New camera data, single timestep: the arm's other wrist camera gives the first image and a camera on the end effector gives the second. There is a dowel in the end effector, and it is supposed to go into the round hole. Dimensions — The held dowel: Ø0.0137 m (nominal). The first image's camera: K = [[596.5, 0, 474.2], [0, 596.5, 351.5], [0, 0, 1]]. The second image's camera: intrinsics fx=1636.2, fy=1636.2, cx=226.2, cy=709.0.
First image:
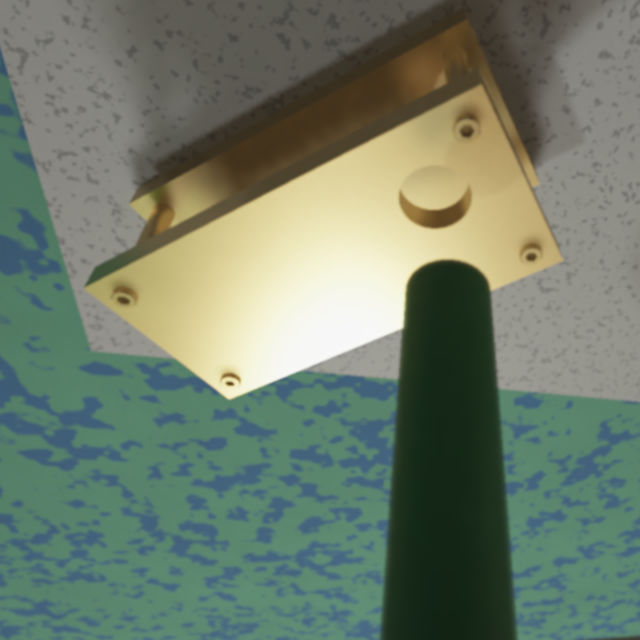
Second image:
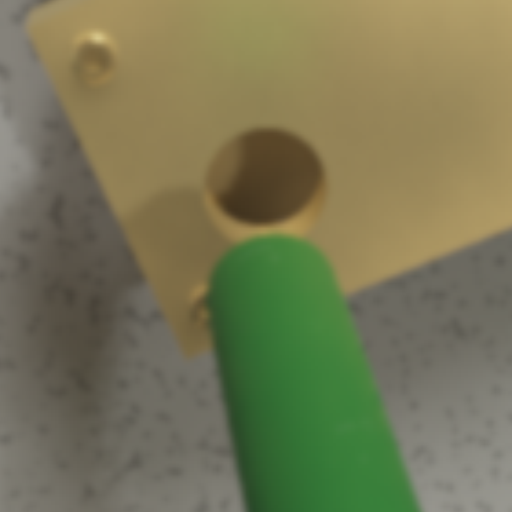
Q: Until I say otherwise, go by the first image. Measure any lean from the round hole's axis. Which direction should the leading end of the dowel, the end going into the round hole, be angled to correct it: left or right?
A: left
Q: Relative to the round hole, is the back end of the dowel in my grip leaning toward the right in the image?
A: No
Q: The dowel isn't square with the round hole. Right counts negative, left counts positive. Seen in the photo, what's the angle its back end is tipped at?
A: 3.3°
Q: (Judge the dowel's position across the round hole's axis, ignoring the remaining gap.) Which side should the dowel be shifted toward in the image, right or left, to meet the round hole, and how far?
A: Left, 0.8 mm
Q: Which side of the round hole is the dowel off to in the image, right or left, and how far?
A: Right, 0.8 mm
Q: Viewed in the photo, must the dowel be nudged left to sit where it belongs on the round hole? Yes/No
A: Yes
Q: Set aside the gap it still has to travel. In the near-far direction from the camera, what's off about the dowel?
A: It's too near the camera.
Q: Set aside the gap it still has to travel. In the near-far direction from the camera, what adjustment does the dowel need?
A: Move it farther from the camera.
